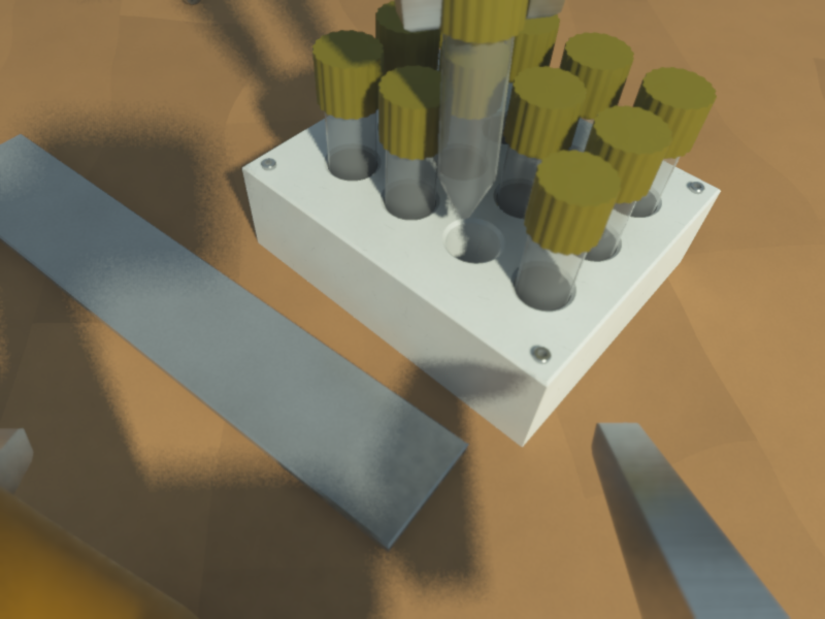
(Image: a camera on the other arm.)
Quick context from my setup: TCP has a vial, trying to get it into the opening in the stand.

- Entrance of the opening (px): (473, 240)
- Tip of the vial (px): (463, 214)
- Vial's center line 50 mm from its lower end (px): (479, 17)
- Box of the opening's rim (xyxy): [445, 220, 501, 260]
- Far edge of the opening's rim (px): (476, 220)
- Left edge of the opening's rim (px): (446, 236)
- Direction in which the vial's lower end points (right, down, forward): [0.00, 0.65, 0.76]
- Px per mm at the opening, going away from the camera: 2.7
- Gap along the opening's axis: 9.2 mm
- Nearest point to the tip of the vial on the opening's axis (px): (477, 215)

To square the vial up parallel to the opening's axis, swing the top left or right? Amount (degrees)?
Right, 3°

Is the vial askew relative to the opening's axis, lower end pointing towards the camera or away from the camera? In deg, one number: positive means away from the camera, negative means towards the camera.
-3

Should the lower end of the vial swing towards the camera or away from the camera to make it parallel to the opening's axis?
Away
